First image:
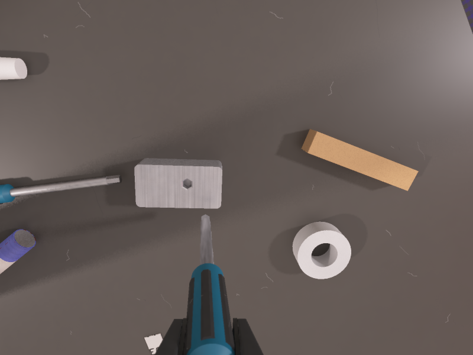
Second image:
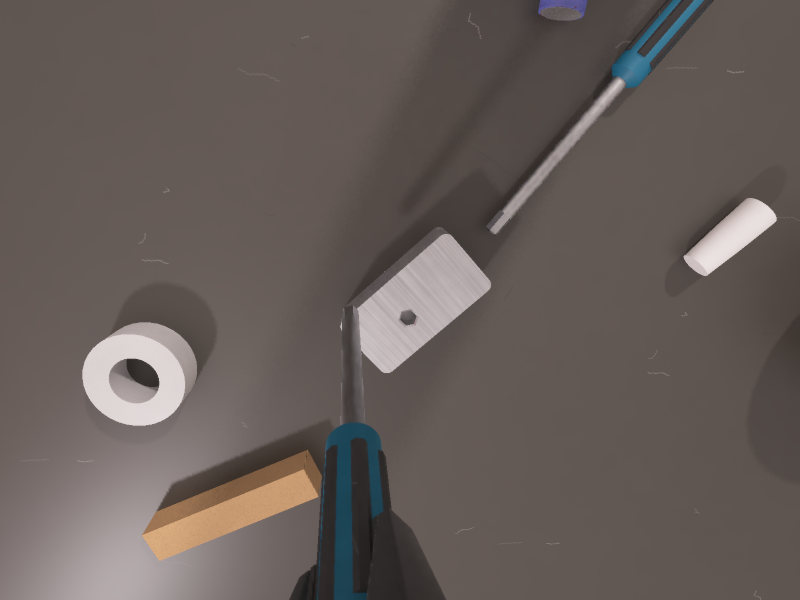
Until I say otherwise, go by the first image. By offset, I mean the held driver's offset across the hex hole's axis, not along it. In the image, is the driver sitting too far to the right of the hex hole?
Yes
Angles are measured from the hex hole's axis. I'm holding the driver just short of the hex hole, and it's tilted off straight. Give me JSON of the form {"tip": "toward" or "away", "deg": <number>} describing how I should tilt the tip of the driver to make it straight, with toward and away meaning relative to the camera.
{"tip": "toward", "deg": 6.4}
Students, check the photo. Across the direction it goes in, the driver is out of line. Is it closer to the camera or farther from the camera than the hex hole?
Farther
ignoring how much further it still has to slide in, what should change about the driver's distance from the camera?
make it closer
